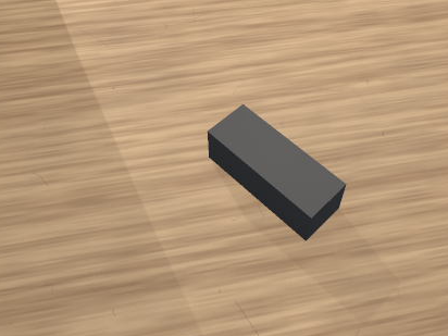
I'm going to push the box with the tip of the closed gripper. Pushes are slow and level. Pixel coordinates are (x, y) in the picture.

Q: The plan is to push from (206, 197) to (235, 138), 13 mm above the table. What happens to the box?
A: It slides, and turns clockwise by about 30° (seen from above).
